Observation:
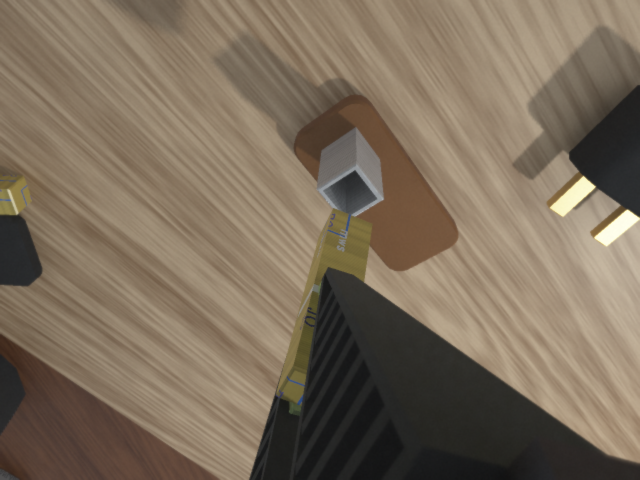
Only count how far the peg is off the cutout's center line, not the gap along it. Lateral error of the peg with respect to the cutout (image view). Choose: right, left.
Left

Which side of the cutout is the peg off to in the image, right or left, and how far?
Left, 1.2 mm

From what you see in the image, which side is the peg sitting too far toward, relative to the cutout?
The left

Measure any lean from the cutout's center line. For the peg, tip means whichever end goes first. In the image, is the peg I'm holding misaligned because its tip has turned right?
Yes

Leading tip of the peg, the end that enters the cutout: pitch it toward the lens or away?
Away

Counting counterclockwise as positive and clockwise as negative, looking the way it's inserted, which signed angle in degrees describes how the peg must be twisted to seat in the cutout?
-32°

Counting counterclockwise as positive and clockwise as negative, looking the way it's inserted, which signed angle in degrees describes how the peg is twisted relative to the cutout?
32°

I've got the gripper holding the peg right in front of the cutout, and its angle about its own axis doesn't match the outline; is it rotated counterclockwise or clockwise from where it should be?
It's rotated 32° counterclockwise from where it should be.
